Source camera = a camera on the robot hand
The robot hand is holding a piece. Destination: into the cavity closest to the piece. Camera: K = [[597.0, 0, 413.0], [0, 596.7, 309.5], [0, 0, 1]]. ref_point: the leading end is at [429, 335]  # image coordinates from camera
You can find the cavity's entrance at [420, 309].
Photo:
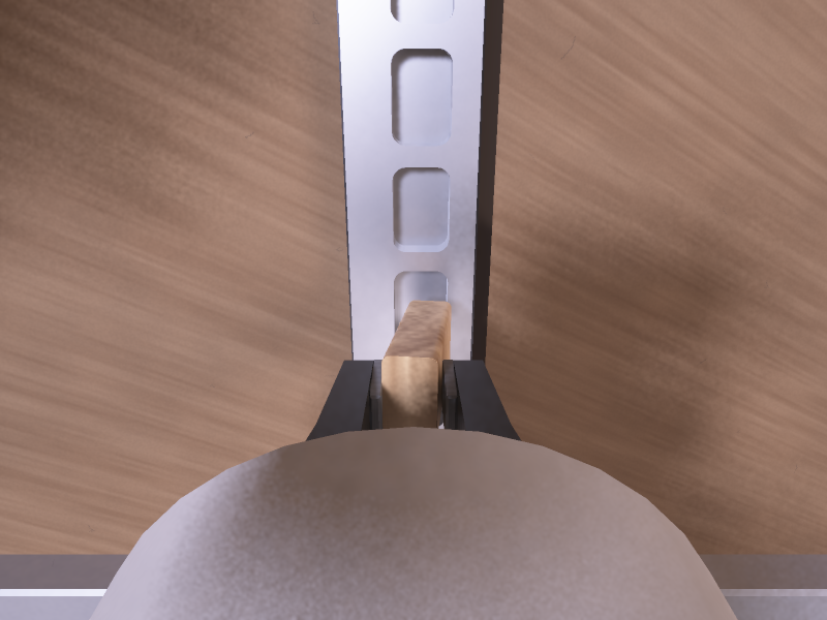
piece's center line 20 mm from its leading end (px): [421, 362]
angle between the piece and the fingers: 9°
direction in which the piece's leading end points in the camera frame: [0.12, -0.28, 0.95]
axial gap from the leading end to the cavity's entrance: 12 mm
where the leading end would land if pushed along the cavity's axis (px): [428, 317]
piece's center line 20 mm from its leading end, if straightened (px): [431, 371]
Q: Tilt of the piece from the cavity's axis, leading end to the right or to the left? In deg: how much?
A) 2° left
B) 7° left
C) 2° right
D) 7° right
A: D
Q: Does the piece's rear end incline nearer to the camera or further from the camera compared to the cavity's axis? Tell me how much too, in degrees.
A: 6° nearer
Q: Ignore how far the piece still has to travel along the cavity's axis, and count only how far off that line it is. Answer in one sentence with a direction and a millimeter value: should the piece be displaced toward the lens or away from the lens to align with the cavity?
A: It should be displaced 3 mm toward the lens.
